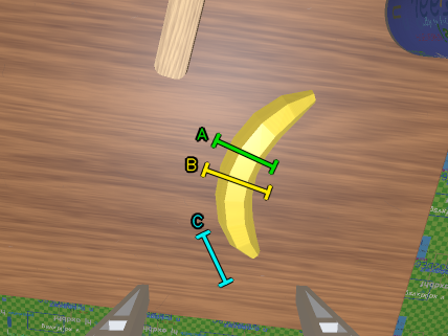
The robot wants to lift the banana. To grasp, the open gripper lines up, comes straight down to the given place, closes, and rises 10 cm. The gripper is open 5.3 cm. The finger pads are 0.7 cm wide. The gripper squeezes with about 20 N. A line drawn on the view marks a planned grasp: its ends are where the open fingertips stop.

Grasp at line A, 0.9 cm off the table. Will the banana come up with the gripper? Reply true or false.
true
